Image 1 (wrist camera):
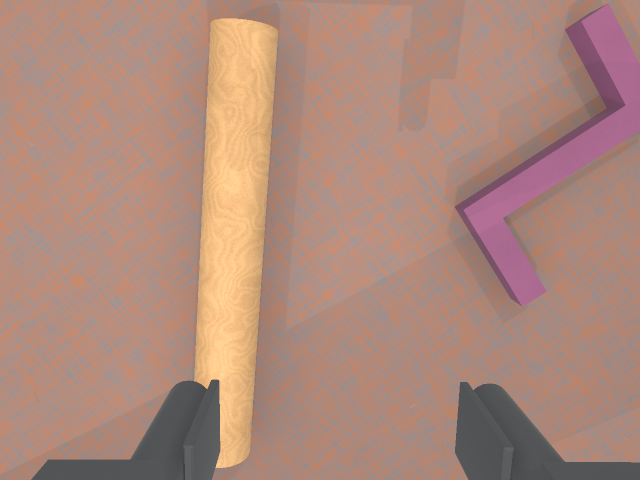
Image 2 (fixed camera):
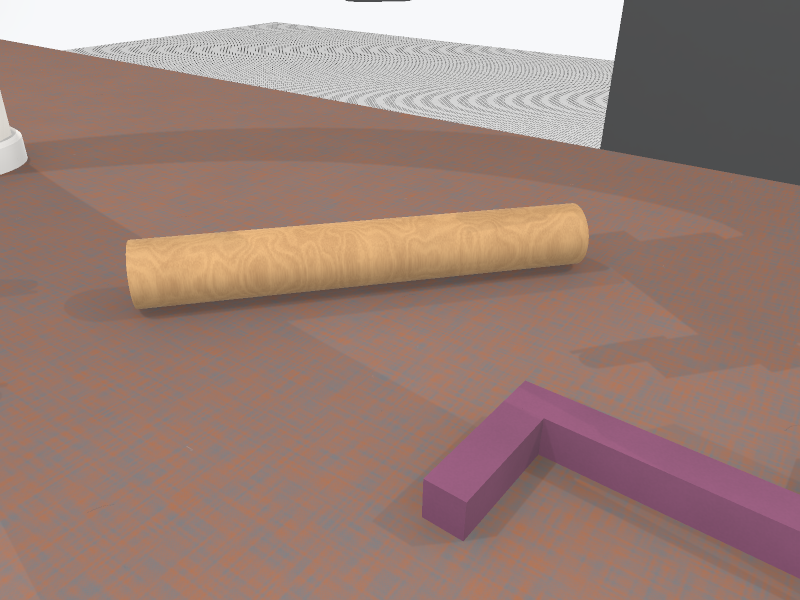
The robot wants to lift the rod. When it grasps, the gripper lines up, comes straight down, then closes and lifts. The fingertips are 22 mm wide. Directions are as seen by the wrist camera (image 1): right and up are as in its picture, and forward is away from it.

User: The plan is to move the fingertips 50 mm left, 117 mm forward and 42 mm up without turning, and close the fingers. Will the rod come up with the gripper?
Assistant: Yes.
